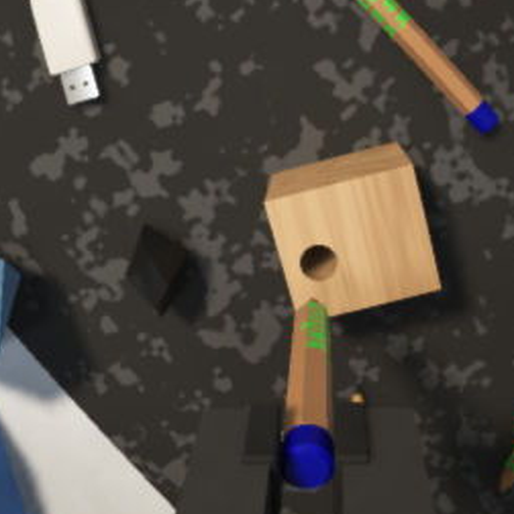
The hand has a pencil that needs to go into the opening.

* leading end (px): (312, 299)
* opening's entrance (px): (318, 262)
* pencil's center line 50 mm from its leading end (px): (310, 368)
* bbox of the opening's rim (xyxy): [299, 244, 337, 280]
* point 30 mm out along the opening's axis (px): (319, 295)
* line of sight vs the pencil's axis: 18.0 degrees
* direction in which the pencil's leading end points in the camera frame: [0.08, -0.24, 0.97]
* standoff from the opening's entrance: 23 mm
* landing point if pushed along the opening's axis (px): (313, 273)
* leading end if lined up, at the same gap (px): (318, 287)
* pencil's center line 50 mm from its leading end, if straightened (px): (311, 376)
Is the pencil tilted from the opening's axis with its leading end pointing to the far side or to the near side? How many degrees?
far side, 2.1 degrees
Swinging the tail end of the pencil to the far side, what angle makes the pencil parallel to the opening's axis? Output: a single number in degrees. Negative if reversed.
2.1
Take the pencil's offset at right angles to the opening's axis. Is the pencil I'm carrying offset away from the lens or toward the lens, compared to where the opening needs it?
It's offset away from the lens.
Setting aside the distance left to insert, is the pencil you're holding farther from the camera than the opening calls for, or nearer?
Farther
